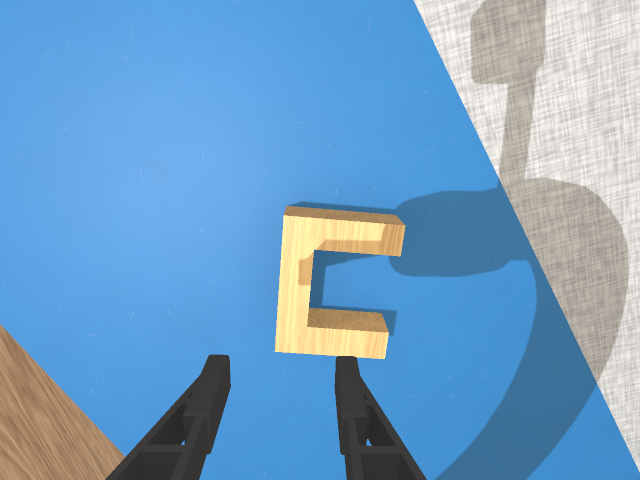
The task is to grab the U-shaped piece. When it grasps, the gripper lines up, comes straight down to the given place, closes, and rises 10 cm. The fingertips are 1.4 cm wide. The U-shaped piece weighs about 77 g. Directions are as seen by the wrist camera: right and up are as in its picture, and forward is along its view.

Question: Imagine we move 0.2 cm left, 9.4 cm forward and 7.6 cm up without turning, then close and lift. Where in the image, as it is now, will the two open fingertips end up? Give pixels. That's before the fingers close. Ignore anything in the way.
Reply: (259, 209) and (327, 211)

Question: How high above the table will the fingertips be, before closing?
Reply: 1.3 cm

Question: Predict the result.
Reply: A finger hits the U-shaped piece on the way in.
